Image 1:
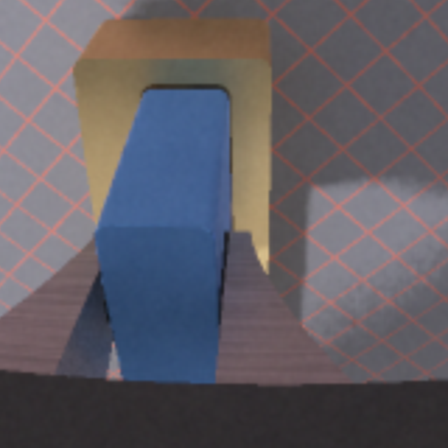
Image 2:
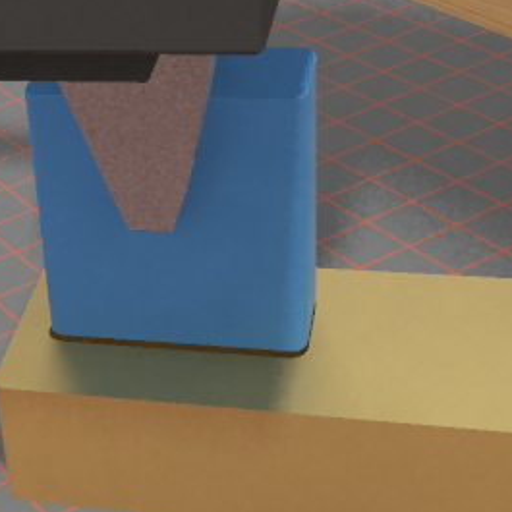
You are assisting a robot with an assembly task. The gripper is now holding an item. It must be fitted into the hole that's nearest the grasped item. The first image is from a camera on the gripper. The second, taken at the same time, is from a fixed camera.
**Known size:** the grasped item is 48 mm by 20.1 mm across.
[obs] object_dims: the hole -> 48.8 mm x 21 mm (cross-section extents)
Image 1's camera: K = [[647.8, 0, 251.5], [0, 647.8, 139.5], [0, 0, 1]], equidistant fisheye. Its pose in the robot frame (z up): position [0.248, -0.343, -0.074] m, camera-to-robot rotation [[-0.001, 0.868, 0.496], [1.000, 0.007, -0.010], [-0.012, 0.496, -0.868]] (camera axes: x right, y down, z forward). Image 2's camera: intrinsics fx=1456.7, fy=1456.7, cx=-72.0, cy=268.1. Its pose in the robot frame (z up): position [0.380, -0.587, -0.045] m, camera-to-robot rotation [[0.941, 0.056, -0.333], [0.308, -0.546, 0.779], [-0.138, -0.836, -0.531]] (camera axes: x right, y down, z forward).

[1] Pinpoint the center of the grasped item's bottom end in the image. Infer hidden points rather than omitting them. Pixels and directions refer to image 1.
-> (189, 177)
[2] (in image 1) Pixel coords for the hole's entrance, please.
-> (189, 174)
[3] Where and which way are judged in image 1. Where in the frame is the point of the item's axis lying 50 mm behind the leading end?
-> (165, 325)
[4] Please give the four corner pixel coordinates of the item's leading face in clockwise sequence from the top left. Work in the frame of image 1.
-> (141, 88), (228, 88), (232, 253), (156, 252)
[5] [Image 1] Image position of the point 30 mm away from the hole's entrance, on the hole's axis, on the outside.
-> (176, 252)
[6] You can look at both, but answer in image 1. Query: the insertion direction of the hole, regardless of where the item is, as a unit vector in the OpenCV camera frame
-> [0.01, -0.50, 0.87]
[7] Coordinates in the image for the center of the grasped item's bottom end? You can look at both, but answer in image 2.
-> (182, 313)
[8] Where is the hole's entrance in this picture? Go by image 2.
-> (181, 317)
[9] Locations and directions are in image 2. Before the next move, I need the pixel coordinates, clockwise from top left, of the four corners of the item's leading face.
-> (72, 276), (317, 291), (305, 353), (48, 334)
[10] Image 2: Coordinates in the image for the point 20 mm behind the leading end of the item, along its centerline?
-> (177, 223)
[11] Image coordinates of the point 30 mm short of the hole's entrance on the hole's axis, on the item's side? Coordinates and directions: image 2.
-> (173, 181)
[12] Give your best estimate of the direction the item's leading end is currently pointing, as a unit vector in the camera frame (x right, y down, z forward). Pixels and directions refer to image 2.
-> [0.14, 0.84, 0.53]
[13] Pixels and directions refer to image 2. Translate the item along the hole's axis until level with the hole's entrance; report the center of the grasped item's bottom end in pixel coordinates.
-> (182, 317)
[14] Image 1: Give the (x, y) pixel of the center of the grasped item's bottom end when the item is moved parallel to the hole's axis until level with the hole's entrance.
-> (189, 175)
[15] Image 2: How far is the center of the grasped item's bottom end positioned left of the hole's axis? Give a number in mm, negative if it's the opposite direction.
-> 0
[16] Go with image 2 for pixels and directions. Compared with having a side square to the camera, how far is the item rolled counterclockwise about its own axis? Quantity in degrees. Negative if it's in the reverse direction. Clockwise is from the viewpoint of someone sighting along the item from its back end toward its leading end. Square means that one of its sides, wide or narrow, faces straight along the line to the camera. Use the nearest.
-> -12
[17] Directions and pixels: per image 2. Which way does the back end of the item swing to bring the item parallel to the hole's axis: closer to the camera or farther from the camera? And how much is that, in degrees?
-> 0°
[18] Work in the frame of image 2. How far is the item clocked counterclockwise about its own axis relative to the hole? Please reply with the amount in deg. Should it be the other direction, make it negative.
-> 0
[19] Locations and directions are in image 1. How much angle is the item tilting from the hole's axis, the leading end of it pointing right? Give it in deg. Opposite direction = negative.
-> 0
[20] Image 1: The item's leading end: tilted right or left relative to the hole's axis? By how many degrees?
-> 0°
